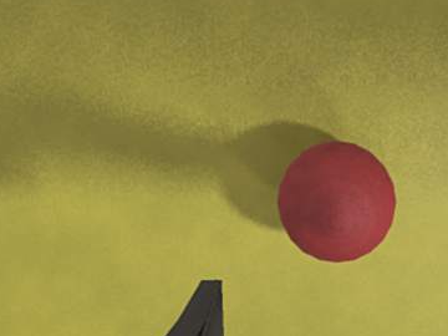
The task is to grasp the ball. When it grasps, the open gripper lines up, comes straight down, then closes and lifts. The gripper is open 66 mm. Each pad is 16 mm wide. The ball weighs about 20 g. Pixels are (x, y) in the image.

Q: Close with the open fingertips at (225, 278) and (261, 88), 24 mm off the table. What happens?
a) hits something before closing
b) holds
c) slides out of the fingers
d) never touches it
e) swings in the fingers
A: d
